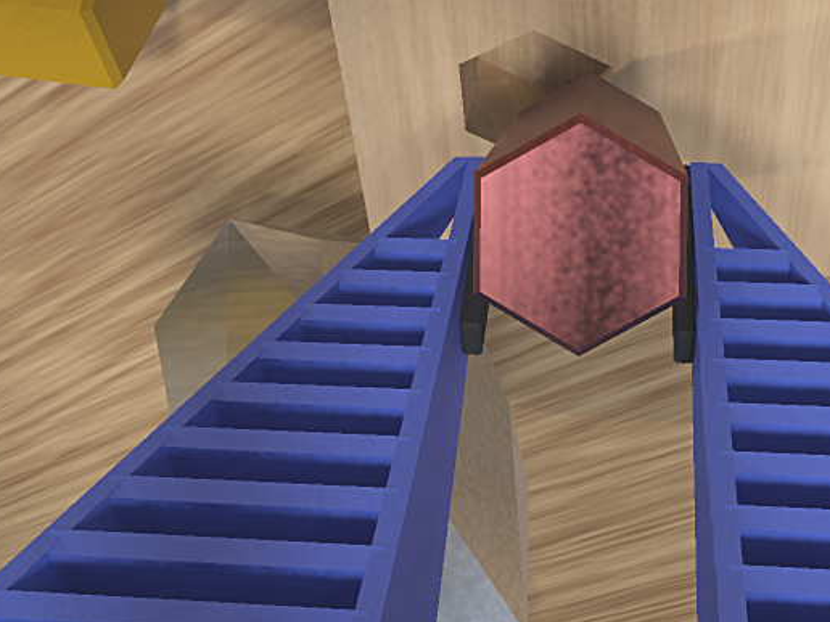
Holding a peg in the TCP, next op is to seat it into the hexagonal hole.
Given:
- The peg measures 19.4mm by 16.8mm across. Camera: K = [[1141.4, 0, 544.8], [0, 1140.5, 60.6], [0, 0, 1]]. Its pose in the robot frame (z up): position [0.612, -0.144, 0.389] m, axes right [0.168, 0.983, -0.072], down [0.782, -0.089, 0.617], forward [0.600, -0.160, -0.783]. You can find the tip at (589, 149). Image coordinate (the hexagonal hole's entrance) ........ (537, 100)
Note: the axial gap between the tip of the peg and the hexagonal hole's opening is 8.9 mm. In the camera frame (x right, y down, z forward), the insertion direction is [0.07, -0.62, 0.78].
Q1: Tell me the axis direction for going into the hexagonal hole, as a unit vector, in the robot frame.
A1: [0.00, 0.00, -1.00]

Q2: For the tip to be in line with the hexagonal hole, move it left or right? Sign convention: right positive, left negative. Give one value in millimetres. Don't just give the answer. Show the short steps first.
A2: Tip at (589, 149), hexagonal hole at (537, 100)
Gap along the axis ≈ 8.9 mm
Pushed straight in, it lands at (592, 102)
Its miss has a component of 55.5 px right
Scale that way ≈ 7.76 px/mm
Offset = 55.5 / 7.76 = 7.2 mm
Answer: -7.2

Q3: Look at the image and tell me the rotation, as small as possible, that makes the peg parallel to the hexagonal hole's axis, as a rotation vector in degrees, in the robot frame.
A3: [6, 34, 0]

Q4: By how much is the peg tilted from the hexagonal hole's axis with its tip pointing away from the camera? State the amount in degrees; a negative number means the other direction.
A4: 35

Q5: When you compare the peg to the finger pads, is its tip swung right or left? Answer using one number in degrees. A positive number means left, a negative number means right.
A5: 1

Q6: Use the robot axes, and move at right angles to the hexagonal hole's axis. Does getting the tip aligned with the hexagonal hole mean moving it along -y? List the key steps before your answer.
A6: Move right ≈ -7.2 mm, along [0.23, 0.97, 0.00]
Move farther from the camera ≈ 0.4 mm, along [0.97, -0.23, 0.00]
y: -7.2 × 0.97 + 0.4 × -0.23 = -7.1 mm
Answer: yes
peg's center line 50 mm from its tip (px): (579, 234)
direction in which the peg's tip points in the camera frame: [0.05, -0.06, 1.00]
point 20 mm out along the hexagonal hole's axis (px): (523, 211)
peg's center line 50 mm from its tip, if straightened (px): (566, 533)
